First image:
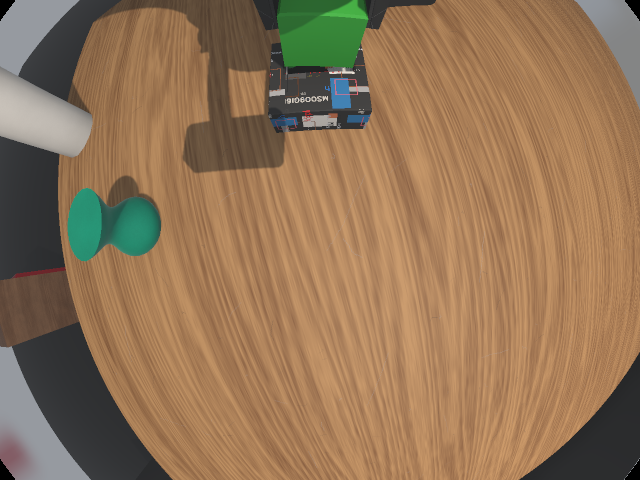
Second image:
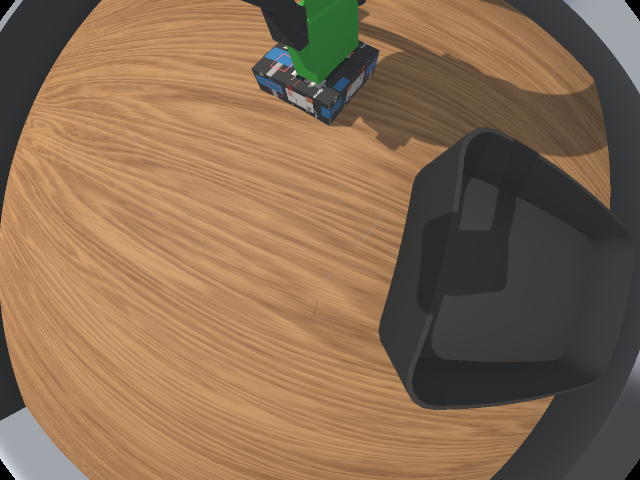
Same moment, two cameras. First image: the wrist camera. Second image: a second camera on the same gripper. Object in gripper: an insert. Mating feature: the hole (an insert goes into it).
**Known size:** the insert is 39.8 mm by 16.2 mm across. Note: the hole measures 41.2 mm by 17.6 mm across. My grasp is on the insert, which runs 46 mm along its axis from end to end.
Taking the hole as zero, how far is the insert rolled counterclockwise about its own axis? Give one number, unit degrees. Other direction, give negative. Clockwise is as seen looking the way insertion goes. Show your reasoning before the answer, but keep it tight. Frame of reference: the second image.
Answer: Across its lower end, its midline runs from (319, 55) to (338, 64)
Matched to the hole, that would run from (319, 56) to (338, 63)
So it's rolled about 2° clockwise
Final answer: -2

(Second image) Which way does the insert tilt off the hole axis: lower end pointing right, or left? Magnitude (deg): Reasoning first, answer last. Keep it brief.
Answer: Lower end at (328, 59)
30 mm back along its center line: (322, 23)
If it were straight, that would be at (328, 23)
The difference has a component of 6.4 px left
At about 2.03 px/mm, that's 6.4 / 2.03 = 3.2 mm
Its top leans asin(3.2 / 30) = 6° that way, so its lower end points right
Final answer: right, 6°

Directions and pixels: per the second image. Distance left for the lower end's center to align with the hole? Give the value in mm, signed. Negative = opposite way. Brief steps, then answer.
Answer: Lower end at (328, 59), hole at (326, 60)
Gap along the axis ≈ 1.9 mm
Pushed straight in, it lands at (328, 61)
Its miss has a component of 1.8 px right
Scale that way ≈ 1.67 px/mm
Offset = 1.8 / 1.67 = 1.1 mm
Final answer: 1.1

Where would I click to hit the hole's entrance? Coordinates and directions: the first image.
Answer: (318, 60)

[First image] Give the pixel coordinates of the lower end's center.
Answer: (318, 57)

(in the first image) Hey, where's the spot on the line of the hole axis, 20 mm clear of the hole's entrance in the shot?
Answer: (318, 38)

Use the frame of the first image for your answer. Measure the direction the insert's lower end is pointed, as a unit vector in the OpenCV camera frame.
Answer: [-0.04, -0.11, 0.99]

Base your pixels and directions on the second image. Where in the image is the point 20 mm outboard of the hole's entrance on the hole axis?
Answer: (326, 38)

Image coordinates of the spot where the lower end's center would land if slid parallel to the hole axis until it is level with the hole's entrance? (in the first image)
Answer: (318, 59)

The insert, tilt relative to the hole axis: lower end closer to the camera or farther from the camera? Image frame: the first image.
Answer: farther

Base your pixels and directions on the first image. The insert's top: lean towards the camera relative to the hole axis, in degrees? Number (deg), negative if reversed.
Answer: 5
